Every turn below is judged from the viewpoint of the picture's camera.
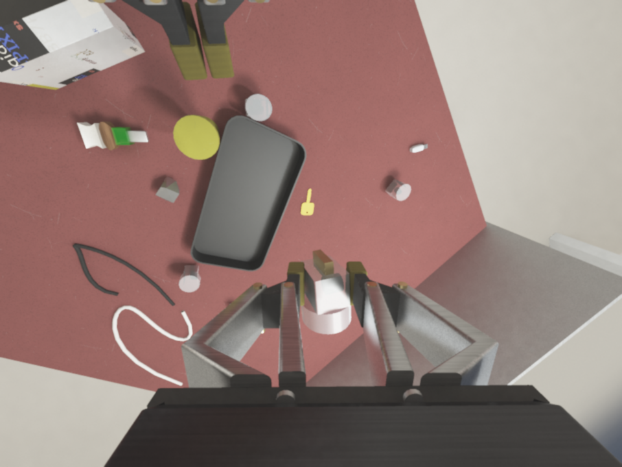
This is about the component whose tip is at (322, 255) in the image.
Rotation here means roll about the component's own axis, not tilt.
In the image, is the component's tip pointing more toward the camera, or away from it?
toward
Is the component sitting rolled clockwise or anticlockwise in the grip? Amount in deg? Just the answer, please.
18° anticlockwise
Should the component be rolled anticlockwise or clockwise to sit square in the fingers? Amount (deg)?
18° clockwise
